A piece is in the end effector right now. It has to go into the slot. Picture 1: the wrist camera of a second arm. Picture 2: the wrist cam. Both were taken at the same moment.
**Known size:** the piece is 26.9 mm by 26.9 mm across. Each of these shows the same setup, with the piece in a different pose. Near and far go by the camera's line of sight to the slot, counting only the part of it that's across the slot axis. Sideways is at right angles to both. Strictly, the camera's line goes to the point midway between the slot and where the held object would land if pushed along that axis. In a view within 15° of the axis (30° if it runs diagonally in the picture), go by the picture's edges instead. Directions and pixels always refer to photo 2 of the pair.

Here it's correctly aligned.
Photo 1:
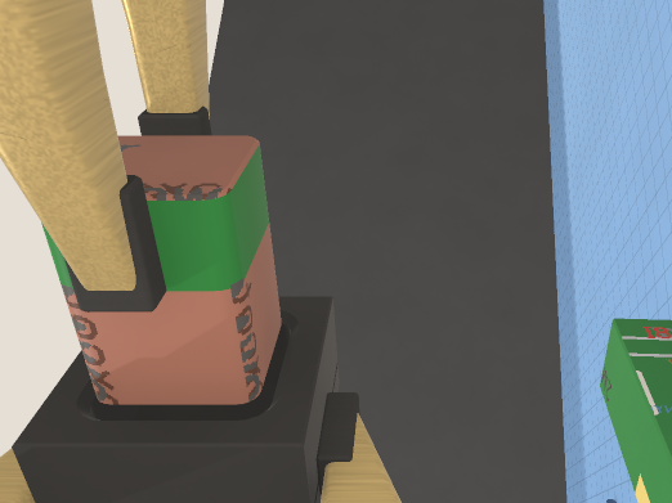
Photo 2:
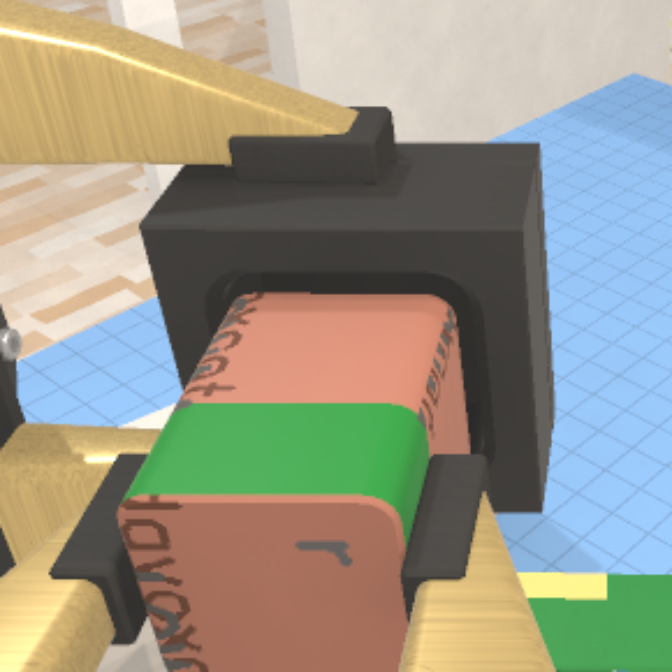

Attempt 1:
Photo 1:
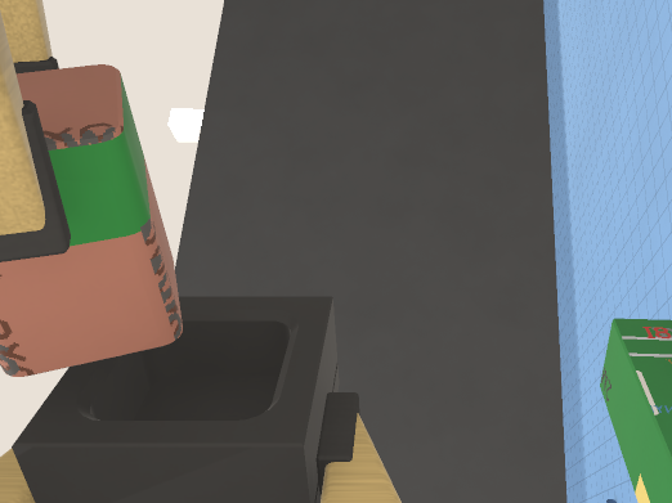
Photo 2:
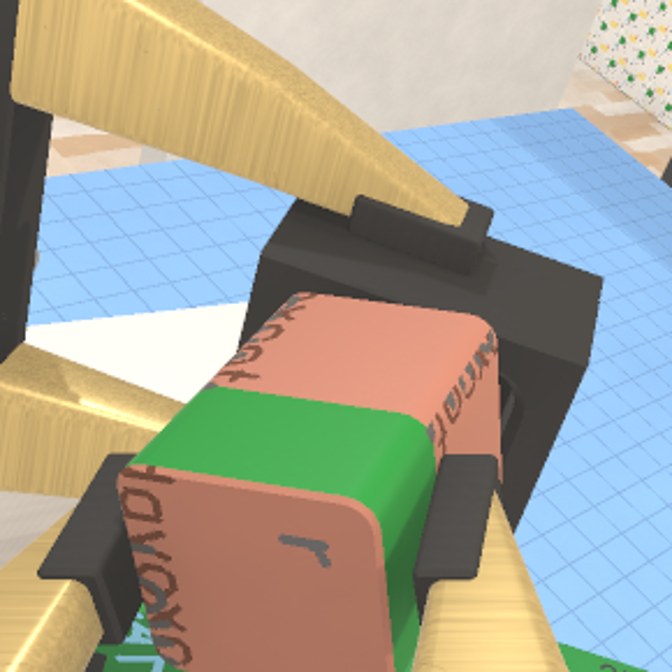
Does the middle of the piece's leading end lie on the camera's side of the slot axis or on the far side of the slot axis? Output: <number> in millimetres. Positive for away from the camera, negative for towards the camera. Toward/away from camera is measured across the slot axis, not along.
-15
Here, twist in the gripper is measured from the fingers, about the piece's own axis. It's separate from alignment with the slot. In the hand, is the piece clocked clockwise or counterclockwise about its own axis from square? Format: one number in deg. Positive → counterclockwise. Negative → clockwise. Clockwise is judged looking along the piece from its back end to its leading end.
-2
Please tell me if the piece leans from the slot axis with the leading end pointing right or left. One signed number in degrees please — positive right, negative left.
9
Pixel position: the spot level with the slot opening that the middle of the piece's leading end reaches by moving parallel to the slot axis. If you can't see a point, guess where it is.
(415, 349)

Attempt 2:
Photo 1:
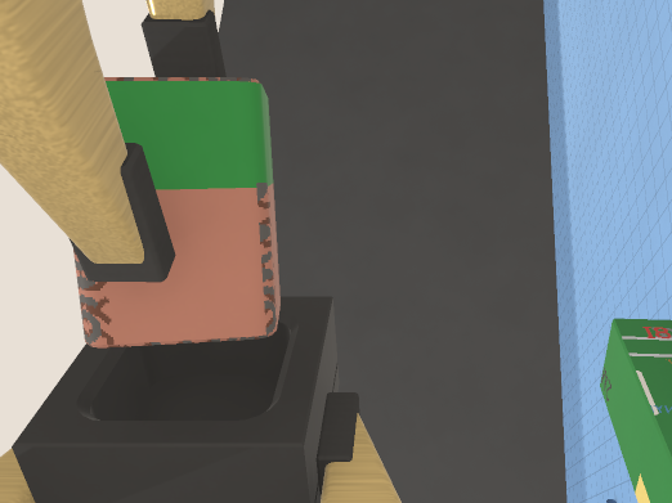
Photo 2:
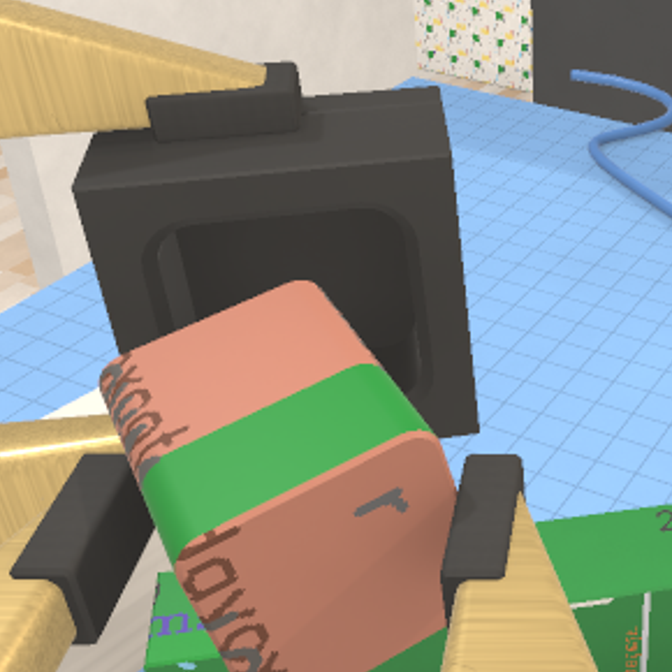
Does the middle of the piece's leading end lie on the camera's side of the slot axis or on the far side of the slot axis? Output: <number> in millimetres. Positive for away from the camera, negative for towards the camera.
5
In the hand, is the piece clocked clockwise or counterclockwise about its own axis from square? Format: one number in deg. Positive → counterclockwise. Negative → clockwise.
10
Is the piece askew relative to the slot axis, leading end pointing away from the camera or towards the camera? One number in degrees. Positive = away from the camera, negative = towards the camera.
6
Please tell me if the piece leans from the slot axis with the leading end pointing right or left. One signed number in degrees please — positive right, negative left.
-19
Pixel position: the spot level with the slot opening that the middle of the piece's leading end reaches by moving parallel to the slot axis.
(250, 351)

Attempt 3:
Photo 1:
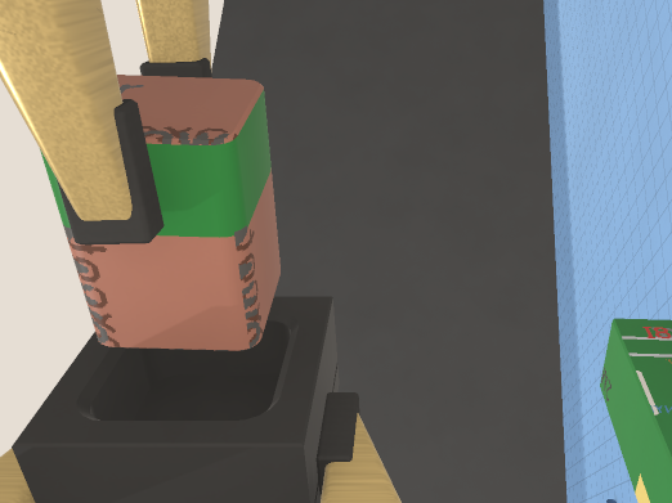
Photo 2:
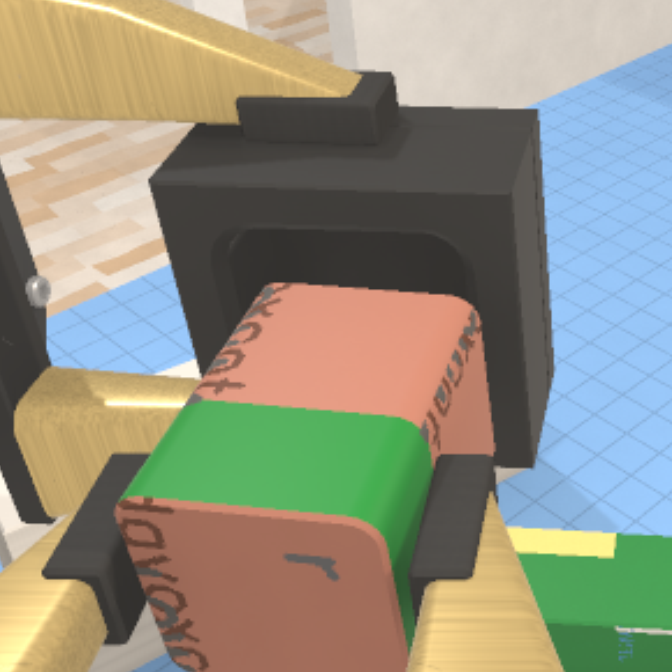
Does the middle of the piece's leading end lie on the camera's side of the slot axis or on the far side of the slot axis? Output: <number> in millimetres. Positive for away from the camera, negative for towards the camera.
-3
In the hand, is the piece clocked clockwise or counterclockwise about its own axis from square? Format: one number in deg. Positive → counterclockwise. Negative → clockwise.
0
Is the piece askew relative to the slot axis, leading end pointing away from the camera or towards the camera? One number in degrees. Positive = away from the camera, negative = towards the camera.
-4
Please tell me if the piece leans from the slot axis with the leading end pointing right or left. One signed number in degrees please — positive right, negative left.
3
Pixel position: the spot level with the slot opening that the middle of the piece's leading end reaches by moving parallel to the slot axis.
(397, 336)

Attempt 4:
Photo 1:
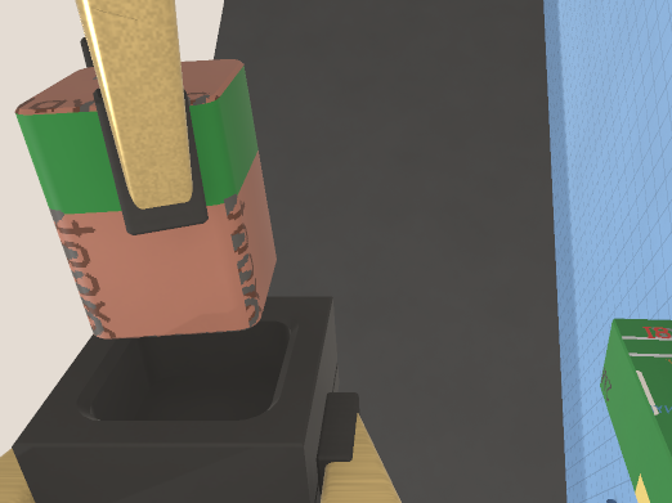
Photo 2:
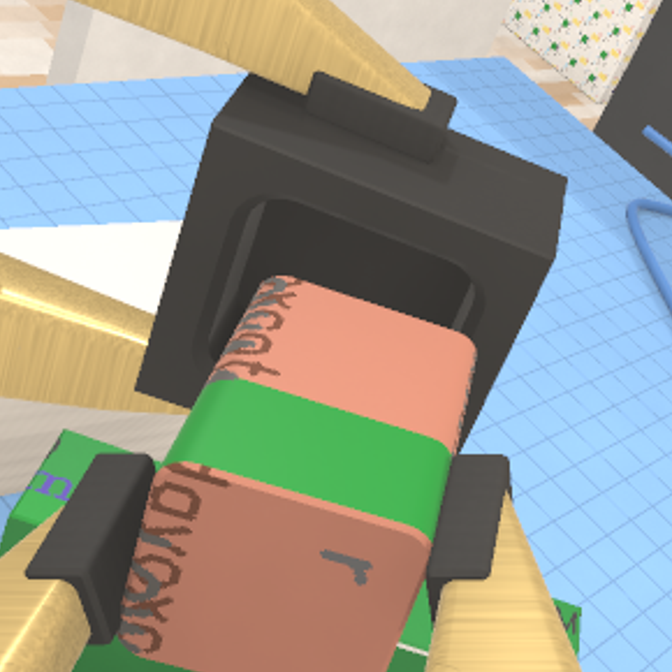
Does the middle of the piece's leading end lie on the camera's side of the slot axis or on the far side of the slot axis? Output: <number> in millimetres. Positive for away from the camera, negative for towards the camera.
0
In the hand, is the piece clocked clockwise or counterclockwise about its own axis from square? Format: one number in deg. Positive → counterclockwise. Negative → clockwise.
-22
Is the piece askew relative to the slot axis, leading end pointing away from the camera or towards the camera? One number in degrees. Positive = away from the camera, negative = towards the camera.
2
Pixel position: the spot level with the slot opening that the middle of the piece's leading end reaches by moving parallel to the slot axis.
(366, 339)
